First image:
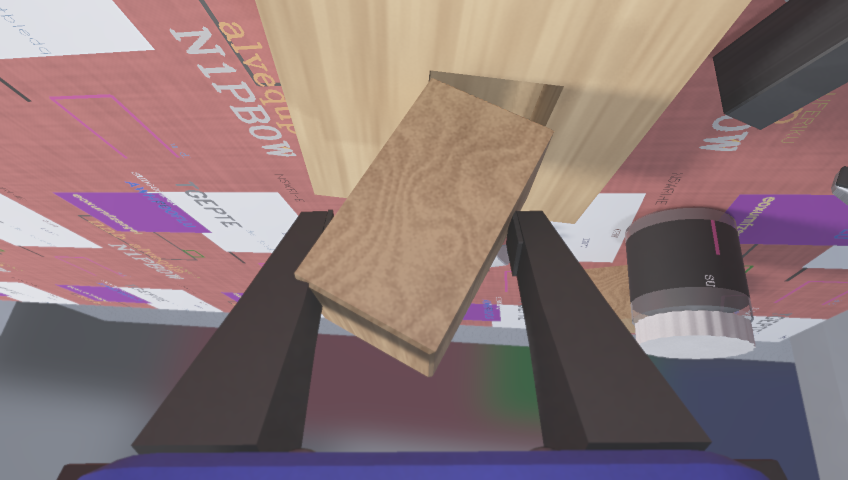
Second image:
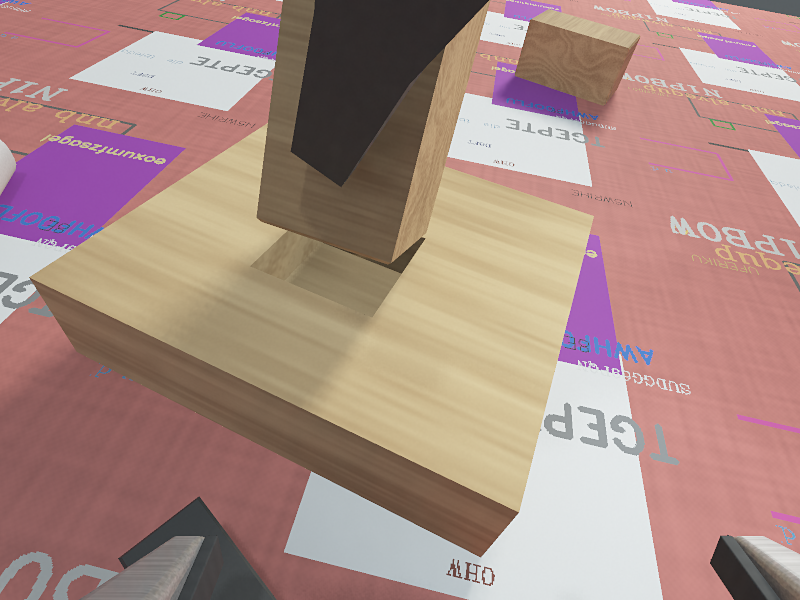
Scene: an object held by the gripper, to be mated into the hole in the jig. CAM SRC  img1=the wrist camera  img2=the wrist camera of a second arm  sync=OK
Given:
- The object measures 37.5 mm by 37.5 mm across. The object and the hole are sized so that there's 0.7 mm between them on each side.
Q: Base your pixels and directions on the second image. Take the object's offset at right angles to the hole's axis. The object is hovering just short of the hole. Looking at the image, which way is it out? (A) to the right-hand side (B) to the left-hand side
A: A
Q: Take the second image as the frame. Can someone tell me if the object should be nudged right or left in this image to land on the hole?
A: It should be nudged left.
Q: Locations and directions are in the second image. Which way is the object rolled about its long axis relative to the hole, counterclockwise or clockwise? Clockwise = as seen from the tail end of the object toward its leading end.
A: Counterclockwise
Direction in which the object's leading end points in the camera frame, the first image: [0.48, -0.80, 0.36]
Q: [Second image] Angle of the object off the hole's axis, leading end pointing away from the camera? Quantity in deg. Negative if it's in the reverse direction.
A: -21.8
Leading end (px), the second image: (349, 229)
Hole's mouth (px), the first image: (485, 120)
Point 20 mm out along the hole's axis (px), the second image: (345, 195)
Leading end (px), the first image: (484, 141)
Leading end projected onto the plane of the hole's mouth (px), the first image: (486, 117)
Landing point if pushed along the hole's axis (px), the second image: (348, 253)
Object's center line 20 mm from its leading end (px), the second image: (363, 159)
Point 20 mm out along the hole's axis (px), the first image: (482, 173)
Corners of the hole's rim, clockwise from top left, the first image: (429, 70), (564, 86), (529, 160), (422, 148)
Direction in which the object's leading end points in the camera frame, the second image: [-0.24, 0.89, 0.40]
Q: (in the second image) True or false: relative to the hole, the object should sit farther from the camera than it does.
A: True
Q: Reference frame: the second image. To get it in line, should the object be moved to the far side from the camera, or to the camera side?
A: To the far side from the camera, 0.8 mm.
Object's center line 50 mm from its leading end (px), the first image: (404, 273)
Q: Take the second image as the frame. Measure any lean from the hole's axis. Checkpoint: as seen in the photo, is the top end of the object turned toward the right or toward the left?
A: right
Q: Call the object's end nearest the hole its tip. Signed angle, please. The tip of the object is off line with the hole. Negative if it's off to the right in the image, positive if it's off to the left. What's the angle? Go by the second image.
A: 8.8°
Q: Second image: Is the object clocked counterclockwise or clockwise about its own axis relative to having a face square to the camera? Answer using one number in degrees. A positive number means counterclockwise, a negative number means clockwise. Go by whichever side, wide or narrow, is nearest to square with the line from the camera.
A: -19.2
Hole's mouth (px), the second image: (343, 251)
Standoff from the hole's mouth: 9.3 mm
